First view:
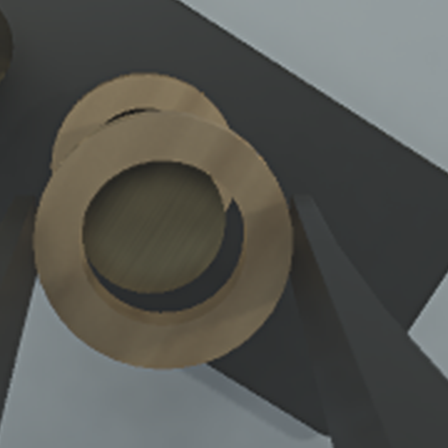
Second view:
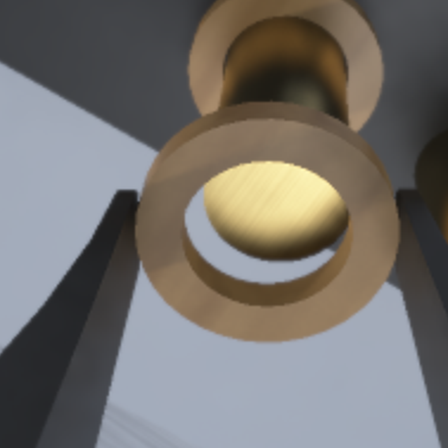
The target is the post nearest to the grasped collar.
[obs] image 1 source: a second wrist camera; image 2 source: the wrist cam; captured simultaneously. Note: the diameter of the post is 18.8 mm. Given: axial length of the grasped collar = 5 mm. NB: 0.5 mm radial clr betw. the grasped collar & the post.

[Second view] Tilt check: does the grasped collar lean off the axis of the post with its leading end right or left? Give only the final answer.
Left
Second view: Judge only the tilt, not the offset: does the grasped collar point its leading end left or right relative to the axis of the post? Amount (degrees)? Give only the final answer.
Left, 2 degrees
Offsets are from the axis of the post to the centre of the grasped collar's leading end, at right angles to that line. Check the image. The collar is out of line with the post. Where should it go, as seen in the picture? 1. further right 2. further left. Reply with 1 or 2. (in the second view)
1
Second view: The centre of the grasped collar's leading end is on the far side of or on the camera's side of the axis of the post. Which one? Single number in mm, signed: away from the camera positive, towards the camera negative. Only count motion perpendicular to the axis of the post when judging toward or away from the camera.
-1
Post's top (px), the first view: (151, 220)
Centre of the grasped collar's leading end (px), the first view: (163, 233)
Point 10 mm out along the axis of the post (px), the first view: (153, 240)
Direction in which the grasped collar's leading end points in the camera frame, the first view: [0.01, -0.08, 1.00]
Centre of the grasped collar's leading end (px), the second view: (267, 214)
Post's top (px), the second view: (278, 199)
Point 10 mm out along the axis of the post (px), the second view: (276, 244)
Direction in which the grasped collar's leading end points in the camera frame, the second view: [0.01, -0.41, 0.91]
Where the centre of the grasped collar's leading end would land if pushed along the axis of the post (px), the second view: (268, 194)
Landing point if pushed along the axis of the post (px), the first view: (161, 225)
